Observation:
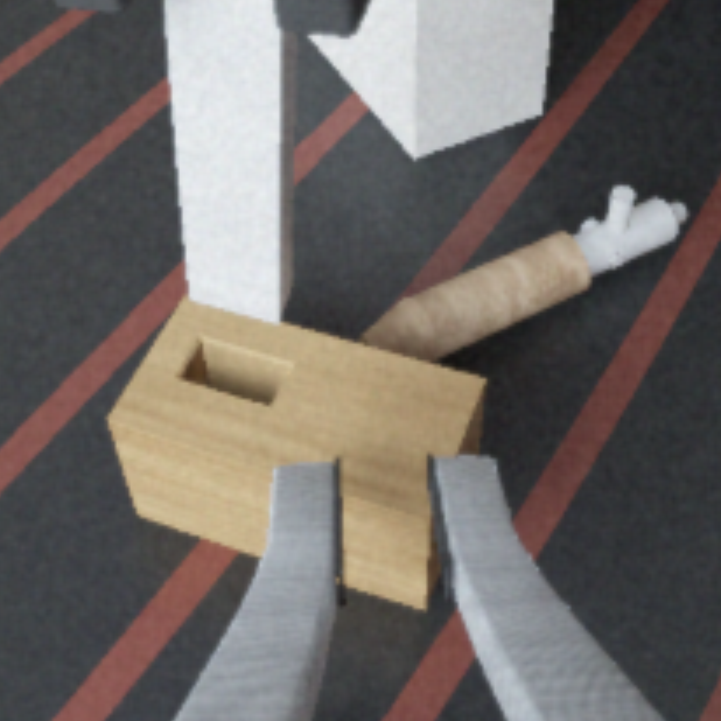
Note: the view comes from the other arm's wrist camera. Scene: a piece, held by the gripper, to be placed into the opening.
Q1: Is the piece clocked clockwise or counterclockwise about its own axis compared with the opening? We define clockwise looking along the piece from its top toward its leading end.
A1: Counterclockwise
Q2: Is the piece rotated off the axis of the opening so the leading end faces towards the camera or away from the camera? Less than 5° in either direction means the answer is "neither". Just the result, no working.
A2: Away
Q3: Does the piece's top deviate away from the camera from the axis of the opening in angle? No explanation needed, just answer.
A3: No
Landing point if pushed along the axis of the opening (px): (249, 356)
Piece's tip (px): (240, 294)
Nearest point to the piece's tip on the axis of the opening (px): (225, 309)
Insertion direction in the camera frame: [0.01, 0.69, 0.72]
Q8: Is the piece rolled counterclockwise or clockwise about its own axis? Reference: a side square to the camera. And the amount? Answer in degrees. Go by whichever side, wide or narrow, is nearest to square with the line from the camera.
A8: 21° clockwise
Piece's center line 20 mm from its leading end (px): (236, 192)
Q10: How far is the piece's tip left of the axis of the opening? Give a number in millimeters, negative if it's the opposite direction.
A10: -2.2
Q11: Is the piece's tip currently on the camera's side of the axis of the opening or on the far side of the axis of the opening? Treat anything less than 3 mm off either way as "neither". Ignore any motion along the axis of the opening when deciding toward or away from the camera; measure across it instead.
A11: neither
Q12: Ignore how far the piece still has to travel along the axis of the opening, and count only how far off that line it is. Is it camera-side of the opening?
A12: No.
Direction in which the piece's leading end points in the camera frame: [-0.07, 0.60, 0.79]
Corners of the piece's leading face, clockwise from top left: (204, 267), (291, 290), (278, 323), (190, 299)
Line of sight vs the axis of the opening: 40°
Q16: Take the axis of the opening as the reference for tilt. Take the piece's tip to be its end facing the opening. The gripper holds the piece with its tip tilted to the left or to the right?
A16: The tip is tilted to the left.
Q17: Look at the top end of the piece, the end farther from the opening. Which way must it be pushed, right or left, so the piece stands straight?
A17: Left
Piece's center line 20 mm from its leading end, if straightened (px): (225, 178)
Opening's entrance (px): (234, 370)
